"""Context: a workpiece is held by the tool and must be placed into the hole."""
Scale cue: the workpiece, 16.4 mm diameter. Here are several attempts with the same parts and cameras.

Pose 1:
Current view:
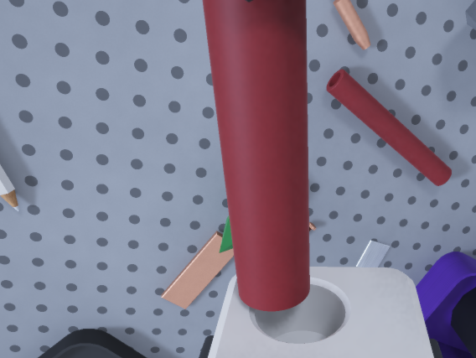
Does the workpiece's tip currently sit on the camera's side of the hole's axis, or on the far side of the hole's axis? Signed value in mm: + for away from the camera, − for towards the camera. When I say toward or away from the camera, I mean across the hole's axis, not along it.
4.6
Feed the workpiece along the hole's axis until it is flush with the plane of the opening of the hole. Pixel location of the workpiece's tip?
(274, 295)
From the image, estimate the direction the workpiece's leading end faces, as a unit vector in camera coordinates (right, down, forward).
[0.00, 0.83, 0.56]
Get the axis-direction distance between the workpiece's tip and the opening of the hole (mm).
2.1 mm

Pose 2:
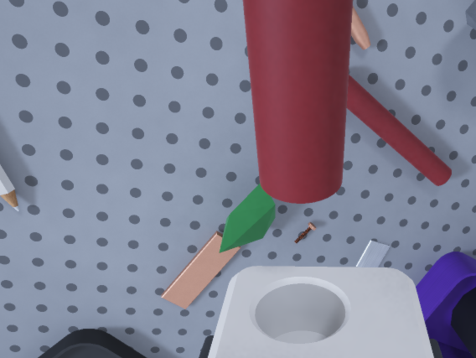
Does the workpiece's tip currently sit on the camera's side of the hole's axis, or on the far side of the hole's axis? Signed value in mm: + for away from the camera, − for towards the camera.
5.2
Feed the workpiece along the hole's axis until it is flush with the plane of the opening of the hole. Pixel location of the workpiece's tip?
(303, 292)
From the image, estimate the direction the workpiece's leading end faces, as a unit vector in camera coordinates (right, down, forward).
[-0.01, 0.71, 0.70]
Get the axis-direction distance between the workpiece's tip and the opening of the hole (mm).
29.0 mm

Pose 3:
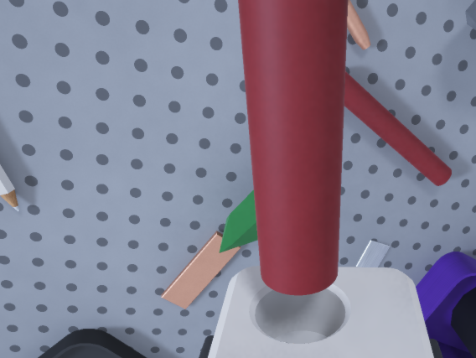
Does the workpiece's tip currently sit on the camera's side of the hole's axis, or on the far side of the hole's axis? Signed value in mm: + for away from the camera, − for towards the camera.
0.0
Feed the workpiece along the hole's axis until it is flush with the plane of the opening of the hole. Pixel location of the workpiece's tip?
(300, 307)
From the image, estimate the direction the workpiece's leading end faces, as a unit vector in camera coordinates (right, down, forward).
[0.00, 0.82, 0.57]
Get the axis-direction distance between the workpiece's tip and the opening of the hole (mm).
10.1 mm

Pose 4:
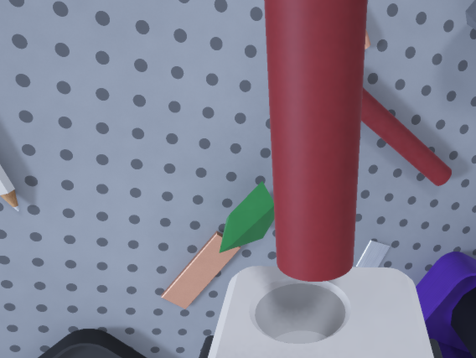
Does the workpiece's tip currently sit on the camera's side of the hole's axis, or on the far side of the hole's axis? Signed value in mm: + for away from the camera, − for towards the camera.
1.6
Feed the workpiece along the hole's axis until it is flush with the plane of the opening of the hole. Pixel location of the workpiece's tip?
(315, 302)
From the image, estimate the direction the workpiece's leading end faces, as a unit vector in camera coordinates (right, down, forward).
[0.00, 0.86, 0.51]
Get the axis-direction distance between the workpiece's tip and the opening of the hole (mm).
11.6 mm

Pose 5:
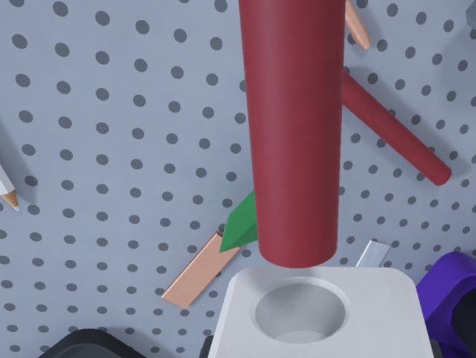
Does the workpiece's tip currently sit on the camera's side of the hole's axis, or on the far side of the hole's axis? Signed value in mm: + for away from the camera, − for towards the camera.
1.8
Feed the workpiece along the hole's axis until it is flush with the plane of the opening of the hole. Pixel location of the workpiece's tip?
(299, 302)
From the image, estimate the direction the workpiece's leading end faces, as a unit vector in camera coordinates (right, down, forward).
[0.00, 0.82, 0.57]
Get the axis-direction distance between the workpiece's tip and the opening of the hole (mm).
15.3 mm
